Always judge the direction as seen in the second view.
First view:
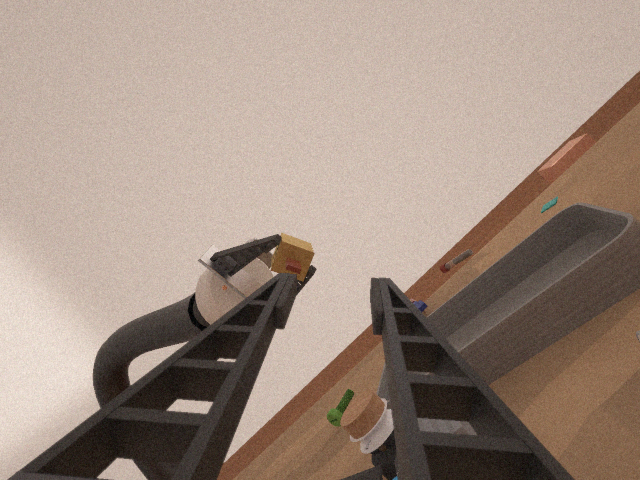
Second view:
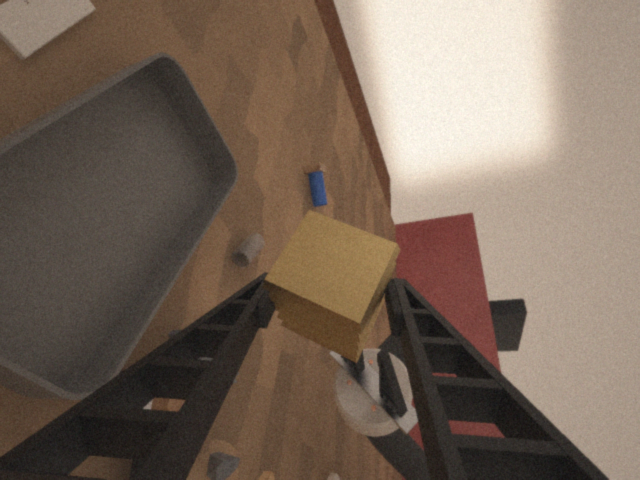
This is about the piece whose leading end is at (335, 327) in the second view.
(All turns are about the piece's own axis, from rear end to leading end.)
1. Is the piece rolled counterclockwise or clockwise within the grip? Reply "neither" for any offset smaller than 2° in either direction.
Clockwise
